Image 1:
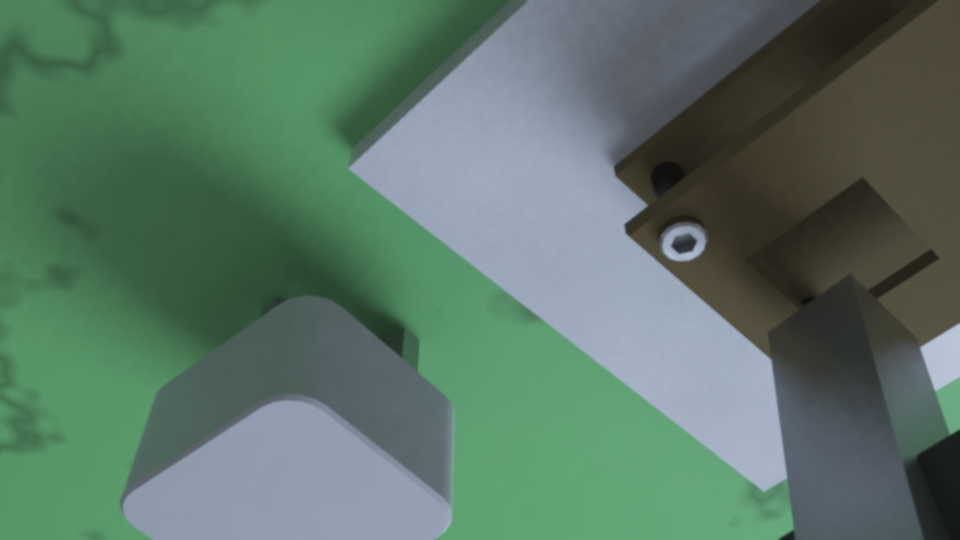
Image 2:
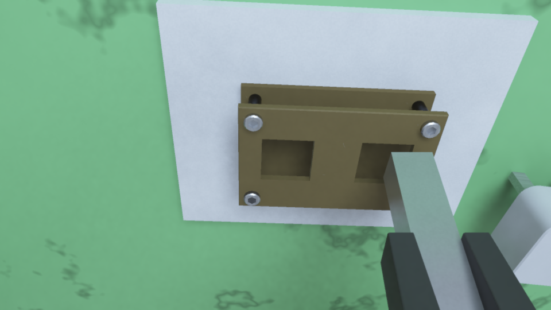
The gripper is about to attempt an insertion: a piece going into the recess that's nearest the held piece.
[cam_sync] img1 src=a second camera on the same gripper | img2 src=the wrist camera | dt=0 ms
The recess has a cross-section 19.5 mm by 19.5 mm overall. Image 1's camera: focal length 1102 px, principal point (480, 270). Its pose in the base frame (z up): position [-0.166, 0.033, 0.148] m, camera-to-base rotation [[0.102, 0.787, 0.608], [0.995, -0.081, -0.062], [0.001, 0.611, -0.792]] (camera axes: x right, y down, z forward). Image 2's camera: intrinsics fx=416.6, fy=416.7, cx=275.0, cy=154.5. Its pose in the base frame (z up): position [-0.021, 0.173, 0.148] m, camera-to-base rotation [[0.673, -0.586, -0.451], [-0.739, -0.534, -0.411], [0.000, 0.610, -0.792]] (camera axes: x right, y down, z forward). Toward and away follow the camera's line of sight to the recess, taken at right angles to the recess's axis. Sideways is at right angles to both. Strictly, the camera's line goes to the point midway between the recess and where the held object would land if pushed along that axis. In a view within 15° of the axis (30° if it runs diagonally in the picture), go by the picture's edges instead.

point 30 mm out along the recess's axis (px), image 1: (907, 409)
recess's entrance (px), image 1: (842, 259)
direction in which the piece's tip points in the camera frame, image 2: [0.00, -0.76, 0.65]
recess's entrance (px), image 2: (383, 164)
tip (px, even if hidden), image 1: (841, 332)
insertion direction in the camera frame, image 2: [0.00, -0.61, 0.79]
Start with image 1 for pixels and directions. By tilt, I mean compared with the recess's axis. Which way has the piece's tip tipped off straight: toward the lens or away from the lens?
Away from the lens, by 11°.
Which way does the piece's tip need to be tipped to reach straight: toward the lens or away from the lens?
Toward the lens, by 11°.
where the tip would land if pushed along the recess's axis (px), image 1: (829, 304)
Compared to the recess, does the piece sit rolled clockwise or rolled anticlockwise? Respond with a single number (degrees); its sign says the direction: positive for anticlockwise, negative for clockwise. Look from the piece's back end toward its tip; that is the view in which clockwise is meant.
3
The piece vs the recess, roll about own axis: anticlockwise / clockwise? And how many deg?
3 degrees anticlockwise
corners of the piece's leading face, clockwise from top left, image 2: (392, 152), (429, 152), (419, 174), (385, 174)
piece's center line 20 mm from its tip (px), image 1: (861, 419)
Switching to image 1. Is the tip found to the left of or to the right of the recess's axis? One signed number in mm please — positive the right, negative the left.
-4.0
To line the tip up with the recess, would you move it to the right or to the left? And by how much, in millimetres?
4.0 mm right
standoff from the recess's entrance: 6.4 mm
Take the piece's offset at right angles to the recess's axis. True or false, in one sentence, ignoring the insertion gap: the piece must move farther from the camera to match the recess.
False, it must not move farther from the camera.
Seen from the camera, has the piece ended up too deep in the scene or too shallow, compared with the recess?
Too deep
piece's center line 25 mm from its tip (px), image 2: (422, 223)
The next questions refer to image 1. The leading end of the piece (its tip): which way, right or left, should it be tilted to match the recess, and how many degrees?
Left, 4°
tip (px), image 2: (406, 163)
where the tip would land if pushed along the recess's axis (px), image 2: (402, 153)
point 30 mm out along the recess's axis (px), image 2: (401, 221)
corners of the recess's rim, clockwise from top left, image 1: (745, 259), (862, 177), (940, 258), (824, 332)
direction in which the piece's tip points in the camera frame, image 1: [0.15, -0.49, 0.86]
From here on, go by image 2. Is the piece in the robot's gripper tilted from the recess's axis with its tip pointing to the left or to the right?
right
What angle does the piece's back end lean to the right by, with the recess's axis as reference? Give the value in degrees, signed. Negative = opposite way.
-5
